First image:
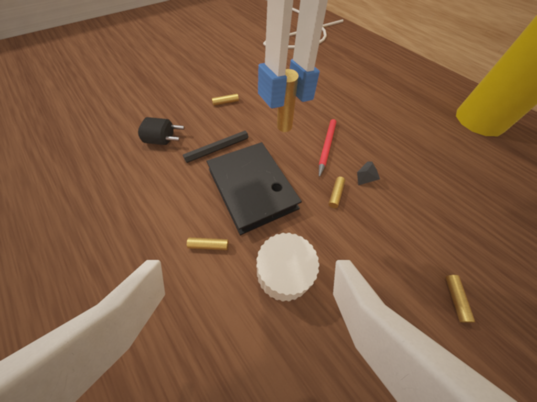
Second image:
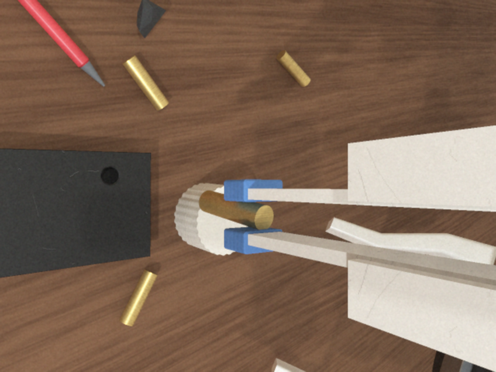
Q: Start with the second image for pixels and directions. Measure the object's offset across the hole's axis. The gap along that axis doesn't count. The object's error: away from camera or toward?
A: Away from the camera.
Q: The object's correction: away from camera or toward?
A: Toward the camera.
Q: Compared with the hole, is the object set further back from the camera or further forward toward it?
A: Further back
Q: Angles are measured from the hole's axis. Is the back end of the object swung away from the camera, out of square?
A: Yes
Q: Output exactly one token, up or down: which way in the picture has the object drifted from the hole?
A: down
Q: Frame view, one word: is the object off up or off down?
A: down
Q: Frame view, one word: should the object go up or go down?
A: up
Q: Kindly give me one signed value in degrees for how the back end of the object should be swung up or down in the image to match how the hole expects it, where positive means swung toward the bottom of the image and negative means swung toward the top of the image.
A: -4°
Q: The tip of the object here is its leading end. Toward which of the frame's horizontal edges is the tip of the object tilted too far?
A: Toward the top edge
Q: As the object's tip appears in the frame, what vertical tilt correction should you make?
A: Tip tilted down
